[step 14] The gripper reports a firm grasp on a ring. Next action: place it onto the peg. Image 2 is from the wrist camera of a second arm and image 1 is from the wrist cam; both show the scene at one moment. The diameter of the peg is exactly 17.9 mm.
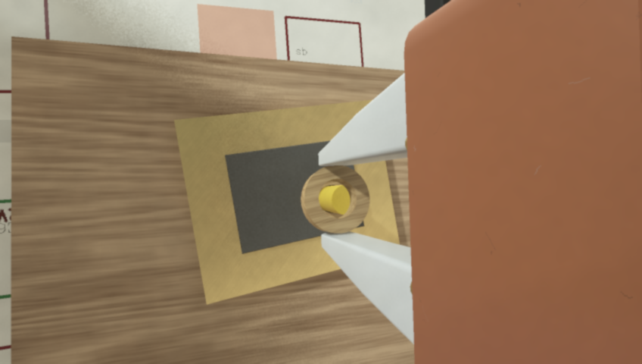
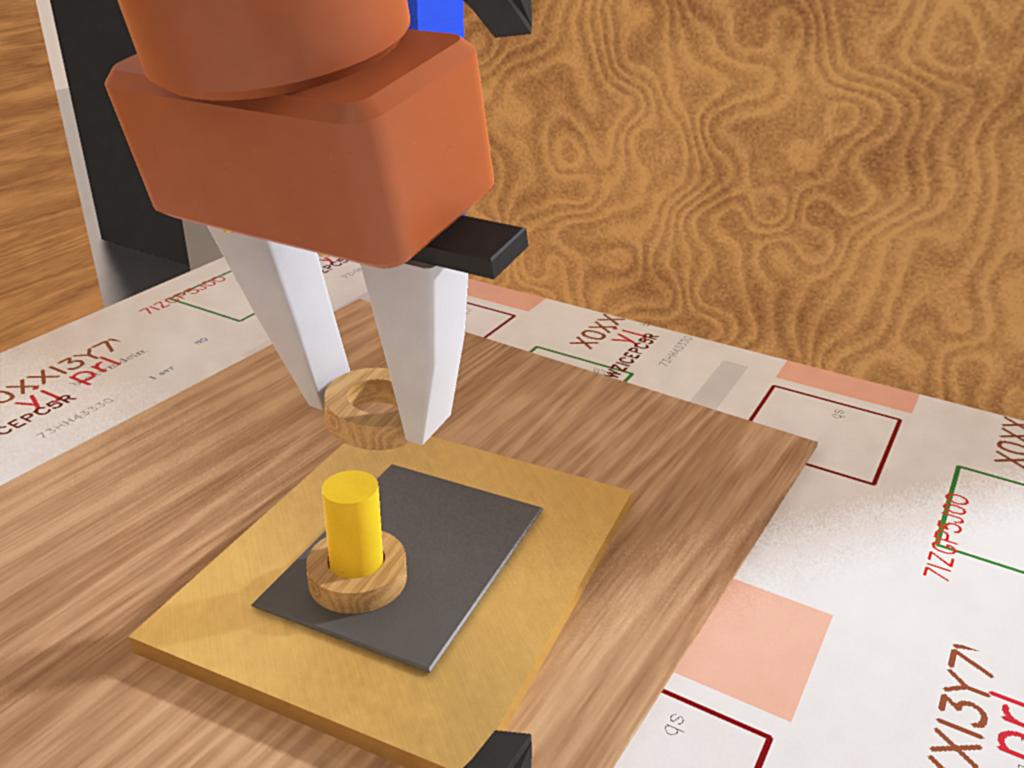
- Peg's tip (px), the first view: [346, 199]
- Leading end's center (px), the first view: [332, 199]
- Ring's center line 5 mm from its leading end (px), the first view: [335, 199]
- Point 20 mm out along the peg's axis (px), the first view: [359, 200]
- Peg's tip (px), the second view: [350, 486]
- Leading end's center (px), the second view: [377, 419]
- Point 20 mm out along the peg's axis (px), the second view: [345, 434]
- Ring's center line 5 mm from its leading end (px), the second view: [377, 406]
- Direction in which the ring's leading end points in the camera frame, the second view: [-0.10, 0.83, 0.54]
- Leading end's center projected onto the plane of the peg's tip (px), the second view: [380, 466]
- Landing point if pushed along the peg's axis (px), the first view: [323, 199]
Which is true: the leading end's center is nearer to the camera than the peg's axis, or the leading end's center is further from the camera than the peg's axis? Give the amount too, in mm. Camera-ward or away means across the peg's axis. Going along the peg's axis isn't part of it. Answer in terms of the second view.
Further, 9.7 mm
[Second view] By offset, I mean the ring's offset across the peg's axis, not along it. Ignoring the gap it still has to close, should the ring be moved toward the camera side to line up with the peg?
Yes
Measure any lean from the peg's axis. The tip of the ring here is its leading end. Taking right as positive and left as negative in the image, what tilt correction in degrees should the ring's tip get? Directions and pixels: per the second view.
4°
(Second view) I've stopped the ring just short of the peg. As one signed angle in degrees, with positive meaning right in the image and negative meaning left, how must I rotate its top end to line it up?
-4°
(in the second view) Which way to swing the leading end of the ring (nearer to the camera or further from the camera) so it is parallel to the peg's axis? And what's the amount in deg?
Nearer, 4°
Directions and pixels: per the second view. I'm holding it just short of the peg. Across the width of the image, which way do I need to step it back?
To the left.
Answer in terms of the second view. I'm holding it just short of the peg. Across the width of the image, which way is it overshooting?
To the right.
